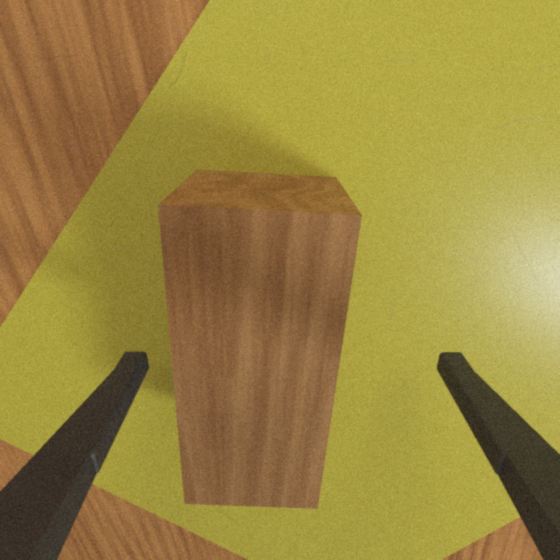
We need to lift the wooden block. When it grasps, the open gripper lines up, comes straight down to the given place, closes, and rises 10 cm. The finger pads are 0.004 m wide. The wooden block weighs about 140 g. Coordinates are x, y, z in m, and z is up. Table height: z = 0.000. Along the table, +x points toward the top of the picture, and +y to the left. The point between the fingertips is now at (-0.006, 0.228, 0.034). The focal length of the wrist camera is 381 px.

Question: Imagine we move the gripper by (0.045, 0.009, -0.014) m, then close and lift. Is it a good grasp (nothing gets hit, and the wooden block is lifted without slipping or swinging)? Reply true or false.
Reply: true

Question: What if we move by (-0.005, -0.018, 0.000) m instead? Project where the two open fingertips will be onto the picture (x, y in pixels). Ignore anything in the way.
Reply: (207, 372) and (490, 373)

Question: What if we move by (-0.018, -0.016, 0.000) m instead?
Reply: (201, 401) and (473, 402)
